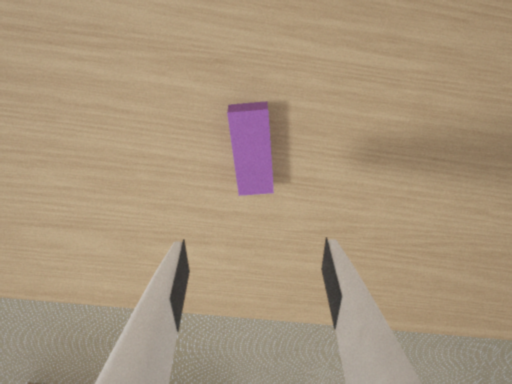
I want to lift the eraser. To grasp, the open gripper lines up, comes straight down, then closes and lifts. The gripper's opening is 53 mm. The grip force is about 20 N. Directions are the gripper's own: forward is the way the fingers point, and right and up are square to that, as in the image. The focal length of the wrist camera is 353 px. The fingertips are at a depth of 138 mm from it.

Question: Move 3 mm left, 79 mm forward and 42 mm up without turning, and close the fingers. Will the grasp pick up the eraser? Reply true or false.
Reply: false

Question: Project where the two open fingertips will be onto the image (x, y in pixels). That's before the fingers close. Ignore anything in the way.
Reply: [194, 83] and [299, 82]

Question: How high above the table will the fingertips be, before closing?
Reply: 6 mm

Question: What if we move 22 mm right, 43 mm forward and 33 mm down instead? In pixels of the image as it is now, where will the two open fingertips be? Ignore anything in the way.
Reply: [246, 240] and [343, 239]

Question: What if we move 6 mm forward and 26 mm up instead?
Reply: [181, 192] and [327, 190]

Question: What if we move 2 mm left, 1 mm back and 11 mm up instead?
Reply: [178, 237] and [320, 235]

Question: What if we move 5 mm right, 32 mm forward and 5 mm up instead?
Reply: [207, 196] and [324, 195]

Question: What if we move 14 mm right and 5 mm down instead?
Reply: [223, 264] and [356, 262]

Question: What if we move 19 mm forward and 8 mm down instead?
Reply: [196, 237] and [314, 235]

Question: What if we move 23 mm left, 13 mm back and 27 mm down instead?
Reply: [134, 327] and [265, 325]
